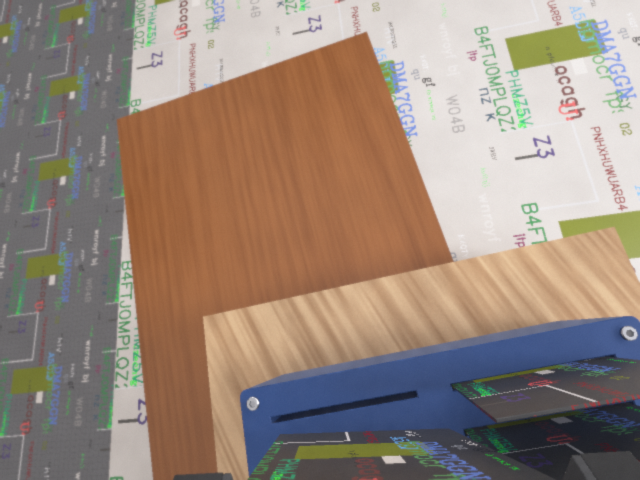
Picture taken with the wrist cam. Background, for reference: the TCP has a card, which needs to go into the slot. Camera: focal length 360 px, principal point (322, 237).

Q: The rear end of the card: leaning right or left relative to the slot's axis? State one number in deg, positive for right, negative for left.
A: +9
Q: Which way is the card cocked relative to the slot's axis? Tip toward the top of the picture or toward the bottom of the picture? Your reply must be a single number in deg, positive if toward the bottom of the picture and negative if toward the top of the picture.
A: +5
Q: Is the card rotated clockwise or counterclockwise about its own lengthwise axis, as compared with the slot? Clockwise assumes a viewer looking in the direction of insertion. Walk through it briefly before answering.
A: Across its tip, its midline runs from (284, 435) to (444, 429)
Matched to the slot, that would run from (285, 449) to (441, 416)
So it's rolled about 9° clockwise
So: Clockwise
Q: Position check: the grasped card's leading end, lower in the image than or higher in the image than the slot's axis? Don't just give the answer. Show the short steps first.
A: Tip at (364, 432), slot at (342, 407)
Gap along the axis ≈ 16.0 mm
Pushed straight in, it lands at (366, 421)
Its miss has a component of 12.6 px toward the bottom of the picture
Scale that way ≈ 2.99 px/mm
Offset = 12.6 / 2.99 = 4.2 mm
So: Lower
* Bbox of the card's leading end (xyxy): [284, 428, 444, 437]
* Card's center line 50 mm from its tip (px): (390, 475)
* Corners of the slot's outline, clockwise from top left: (270, 417), (415, 390), (417, 397), (271, 423)
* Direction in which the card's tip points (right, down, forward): [0.01, 0.35, 0.94]
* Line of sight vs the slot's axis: 12°
